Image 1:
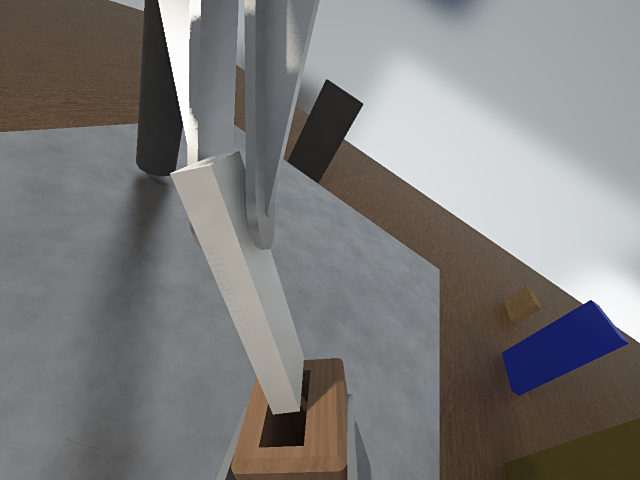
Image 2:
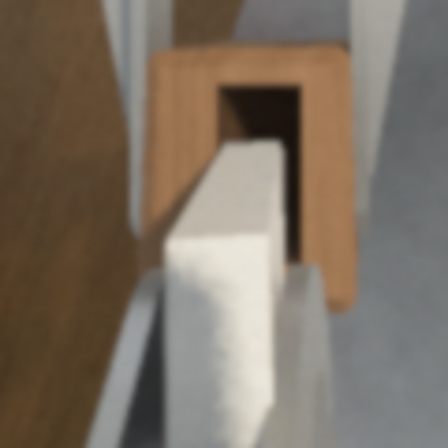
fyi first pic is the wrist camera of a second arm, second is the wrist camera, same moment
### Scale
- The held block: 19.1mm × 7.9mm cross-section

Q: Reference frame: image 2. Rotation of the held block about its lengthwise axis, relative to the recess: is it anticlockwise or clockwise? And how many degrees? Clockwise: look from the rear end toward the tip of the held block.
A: 2° anticlockwise
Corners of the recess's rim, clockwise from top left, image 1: [274, 372], [310, 370], [303, 445], [258, 447]
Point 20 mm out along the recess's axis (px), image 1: [273, 356]
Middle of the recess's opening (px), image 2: [258, 172]
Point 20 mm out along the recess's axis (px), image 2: [243, 194]

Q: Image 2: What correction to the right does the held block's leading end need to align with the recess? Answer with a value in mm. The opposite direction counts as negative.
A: +0.3
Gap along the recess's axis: 2.1 mm
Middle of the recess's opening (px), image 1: [287, 404]

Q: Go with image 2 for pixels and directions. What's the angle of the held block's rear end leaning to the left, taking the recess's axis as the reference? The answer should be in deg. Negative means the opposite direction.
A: -4

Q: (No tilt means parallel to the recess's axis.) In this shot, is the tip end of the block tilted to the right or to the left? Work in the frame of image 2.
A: It's tilted to the left.
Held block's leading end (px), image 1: [290, 383]
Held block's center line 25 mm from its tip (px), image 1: [268, 322]
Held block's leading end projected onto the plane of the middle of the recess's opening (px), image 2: [255, 215]
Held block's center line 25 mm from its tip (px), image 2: [246, 255]

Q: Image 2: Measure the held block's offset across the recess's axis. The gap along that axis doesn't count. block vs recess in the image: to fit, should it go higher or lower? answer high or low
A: high

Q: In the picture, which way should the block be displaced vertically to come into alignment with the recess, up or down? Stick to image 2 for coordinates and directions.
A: Up
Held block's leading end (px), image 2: [254, 218]
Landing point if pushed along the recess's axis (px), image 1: [291, 387]

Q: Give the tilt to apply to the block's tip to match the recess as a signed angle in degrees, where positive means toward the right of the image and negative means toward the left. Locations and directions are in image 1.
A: -3°

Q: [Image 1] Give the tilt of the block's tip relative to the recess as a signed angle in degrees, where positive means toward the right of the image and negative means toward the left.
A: +3°
